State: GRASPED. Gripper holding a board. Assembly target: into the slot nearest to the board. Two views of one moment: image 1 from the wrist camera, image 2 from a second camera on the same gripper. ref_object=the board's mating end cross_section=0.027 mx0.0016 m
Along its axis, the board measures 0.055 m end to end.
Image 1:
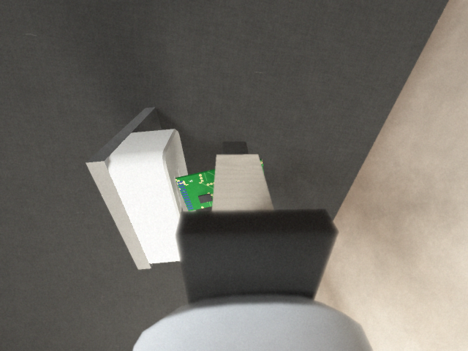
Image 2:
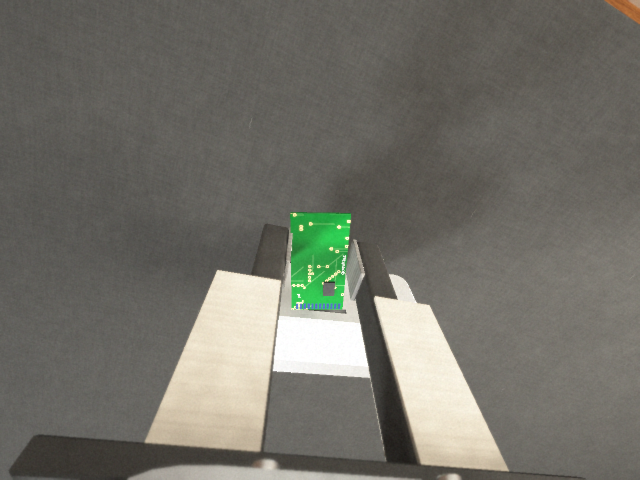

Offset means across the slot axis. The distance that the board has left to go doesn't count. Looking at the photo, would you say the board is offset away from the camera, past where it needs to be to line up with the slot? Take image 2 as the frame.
No
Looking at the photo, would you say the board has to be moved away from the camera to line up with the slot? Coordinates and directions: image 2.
Yes
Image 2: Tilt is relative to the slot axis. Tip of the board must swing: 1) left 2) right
1
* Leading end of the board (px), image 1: [182, 195]
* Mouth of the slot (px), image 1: [178, 195]
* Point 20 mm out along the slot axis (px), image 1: [207, 193]
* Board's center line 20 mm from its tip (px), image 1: [211, 188]
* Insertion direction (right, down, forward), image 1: [-1.00, 0.09, -0.01]
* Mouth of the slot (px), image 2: [320, 309]
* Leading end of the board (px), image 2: [317, 308]
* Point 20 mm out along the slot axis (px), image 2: [326, 280]
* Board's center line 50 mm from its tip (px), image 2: [320, 223]
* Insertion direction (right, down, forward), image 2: [-0.16, 0.85, 0.50]
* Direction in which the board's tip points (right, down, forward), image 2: [-0.03, 0.88, 0.48]
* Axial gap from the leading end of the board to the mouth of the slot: 3.6 mm
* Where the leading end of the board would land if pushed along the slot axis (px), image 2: [316, 313]
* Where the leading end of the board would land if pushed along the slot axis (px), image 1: [176, 195]
